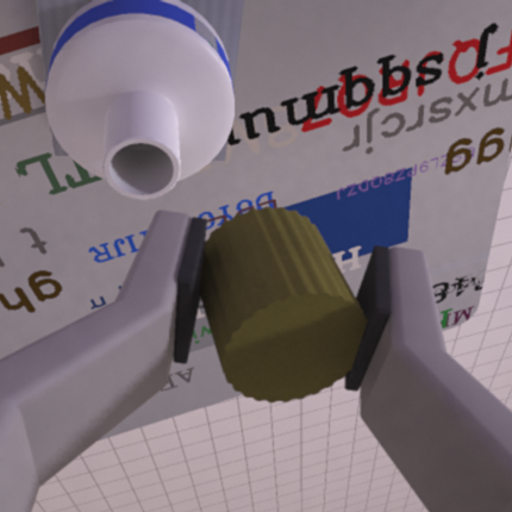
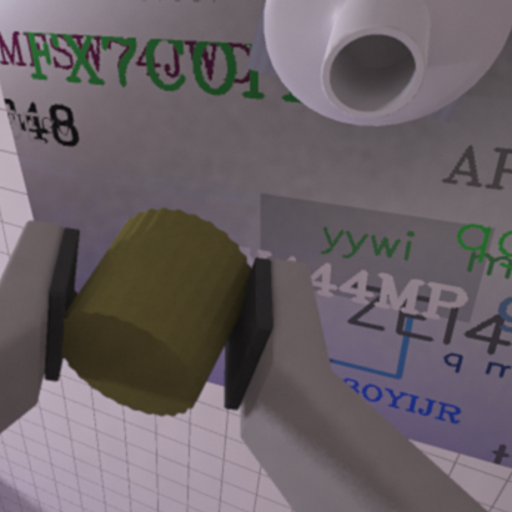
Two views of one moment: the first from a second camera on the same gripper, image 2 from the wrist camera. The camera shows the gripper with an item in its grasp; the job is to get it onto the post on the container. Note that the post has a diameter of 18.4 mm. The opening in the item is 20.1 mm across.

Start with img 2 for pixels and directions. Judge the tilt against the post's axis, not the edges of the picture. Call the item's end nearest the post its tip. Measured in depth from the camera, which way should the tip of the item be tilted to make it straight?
Away from the camera

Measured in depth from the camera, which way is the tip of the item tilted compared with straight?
Toward the camera

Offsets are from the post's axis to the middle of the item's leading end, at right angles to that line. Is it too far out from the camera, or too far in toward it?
Too far out from the camera, 15 mm.

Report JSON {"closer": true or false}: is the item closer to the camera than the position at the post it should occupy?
{"closer": false}

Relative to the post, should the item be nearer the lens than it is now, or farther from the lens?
Nearer

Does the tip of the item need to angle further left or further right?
Further left

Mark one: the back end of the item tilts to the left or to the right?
left

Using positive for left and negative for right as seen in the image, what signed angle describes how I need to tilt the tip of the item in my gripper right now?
8°

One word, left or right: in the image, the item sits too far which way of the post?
left

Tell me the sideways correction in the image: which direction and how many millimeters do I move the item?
Right, 21 mm
